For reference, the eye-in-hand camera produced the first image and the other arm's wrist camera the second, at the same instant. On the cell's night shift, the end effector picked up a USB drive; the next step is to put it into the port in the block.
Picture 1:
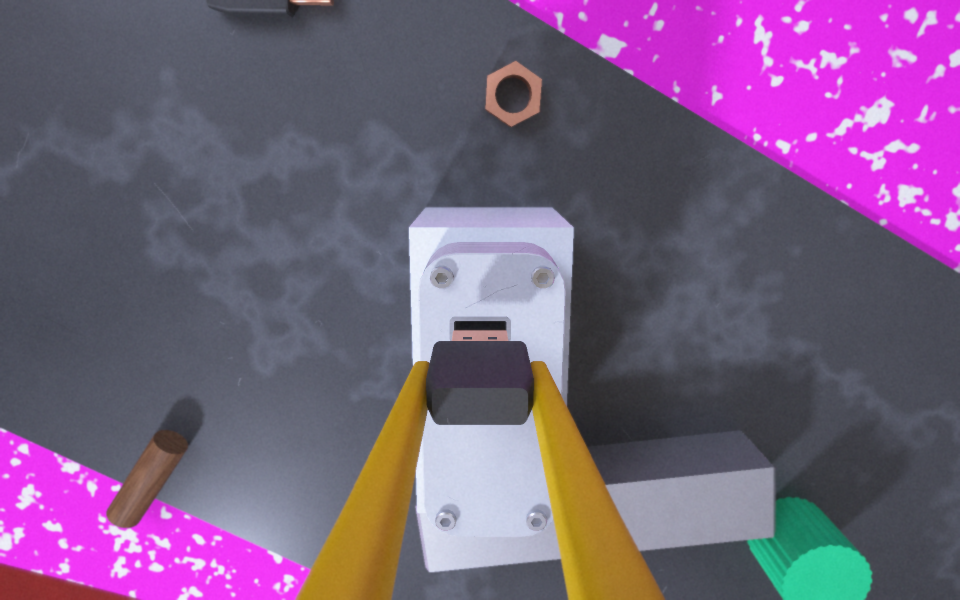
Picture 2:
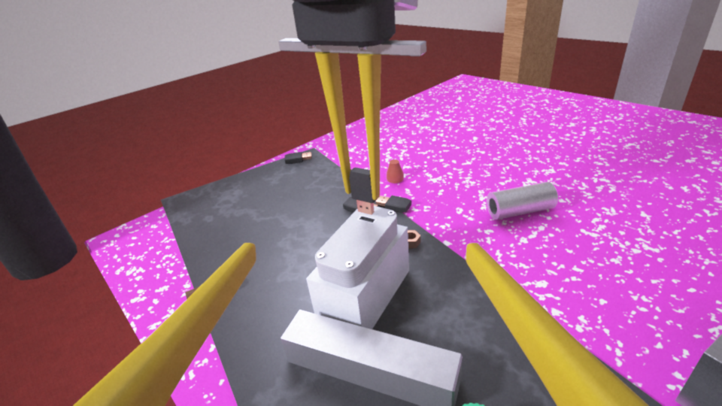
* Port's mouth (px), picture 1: [480, 330]
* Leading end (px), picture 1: [479, 339]
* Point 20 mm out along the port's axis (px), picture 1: [480, 360]
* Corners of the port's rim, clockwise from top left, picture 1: [453, 320], [506, 320], [506, 340], [454, 340]
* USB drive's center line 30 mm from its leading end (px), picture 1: [479, 393]
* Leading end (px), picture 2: [366, 211]
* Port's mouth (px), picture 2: [367, 219]
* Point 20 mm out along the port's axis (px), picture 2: [364, 197]
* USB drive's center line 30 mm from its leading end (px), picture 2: [362, 177]
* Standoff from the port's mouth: 6.8 mm
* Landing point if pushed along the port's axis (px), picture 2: [366, 219]
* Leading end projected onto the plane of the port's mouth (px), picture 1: [480, 330]
